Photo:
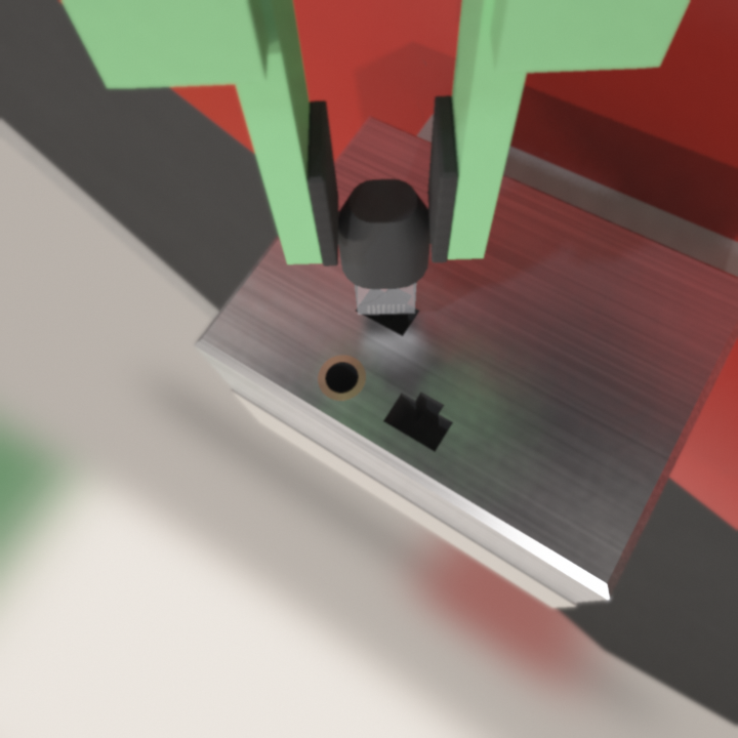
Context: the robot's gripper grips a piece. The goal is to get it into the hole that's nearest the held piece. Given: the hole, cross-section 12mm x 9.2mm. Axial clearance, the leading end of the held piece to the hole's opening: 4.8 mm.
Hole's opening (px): (387,310)
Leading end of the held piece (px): (385,300)
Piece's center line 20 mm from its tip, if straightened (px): (377,248)
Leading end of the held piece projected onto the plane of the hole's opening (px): (387,310)

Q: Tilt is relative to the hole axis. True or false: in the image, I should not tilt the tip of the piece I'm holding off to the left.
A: True

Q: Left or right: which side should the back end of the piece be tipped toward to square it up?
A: Left

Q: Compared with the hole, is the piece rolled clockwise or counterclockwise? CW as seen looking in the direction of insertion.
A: Counterclockwise

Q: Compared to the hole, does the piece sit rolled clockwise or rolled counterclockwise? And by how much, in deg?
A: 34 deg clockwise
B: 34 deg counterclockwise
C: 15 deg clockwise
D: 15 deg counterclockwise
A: B

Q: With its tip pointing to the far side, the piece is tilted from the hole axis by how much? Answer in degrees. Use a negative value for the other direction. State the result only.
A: -1
